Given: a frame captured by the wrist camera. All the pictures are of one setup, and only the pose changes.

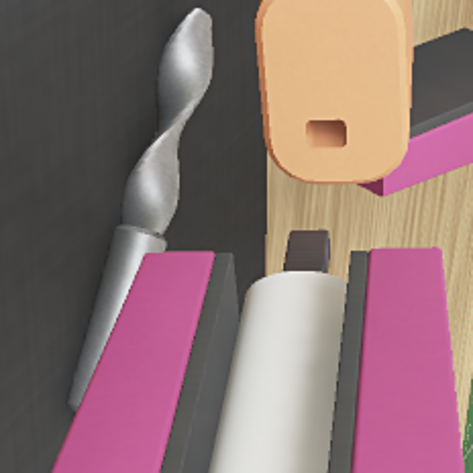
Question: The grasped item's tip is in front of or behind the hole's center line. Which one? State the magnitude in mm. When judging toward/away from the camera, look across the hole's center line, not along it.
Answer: 0 mm

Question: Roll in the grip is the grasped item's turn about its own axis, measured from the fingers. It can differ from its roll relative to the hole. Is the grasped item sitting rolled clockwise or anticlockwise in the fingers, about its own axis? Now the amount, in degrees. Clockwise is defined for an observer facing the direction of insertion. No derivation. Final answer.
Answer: 0°

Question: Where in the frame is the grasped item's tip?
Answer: (310, 242)

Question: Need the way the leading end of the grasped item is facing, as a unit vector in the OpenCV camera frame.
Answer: [0.04, -0.49, 0.87]

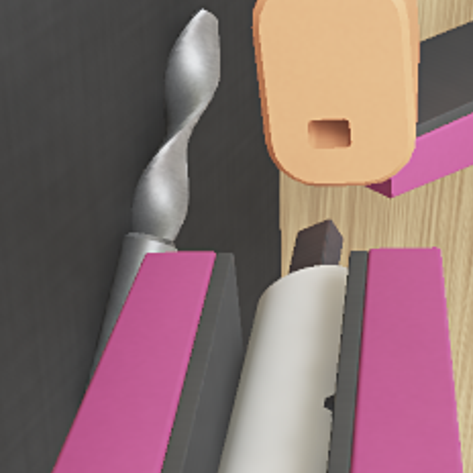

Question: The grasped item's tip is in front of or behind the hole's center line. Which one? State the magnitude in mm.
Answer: behind, 2 mm

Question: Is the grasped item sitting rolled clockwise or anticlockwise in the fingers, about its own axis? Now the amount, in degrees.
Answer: anticlockwise, 25°

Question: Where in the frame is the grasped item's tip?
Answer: (320, 235)

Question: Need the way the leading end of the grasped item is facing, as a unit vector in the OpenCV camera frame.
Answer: [0.07, -0.53, 0.84]

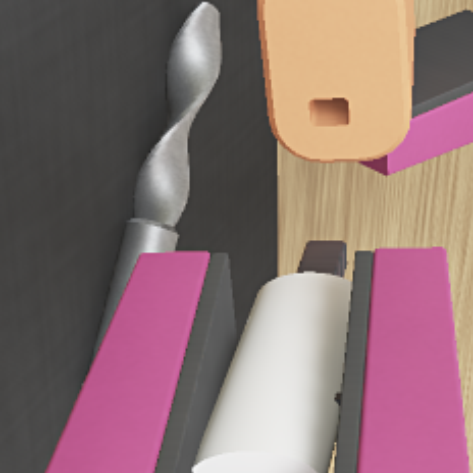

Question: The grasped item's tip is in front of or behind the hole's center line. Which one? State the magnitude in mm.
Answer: behind, 2 mm

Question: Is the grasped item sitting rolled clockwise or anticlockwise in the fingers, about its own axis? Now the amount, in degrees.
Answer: 0°

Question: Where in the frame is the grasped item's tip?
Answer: (327, 253)

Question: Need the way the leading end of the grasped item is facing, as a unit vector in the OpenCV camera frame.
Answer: [0.10, -0.40, 0.91]

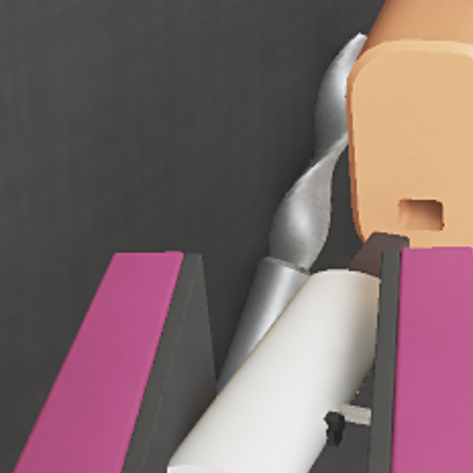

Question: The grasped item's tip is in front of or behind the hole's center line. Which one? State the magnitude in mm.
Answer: behind, 3 mm

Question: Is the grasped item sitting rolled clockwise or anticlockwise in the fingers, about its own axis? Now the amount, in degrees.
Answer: clockwise, 2°

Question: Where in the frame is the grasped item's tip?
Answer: (391, 245)

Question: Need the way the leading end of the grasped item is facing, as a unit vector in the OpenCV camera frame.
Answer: [0.33, -0.46, 0.83]
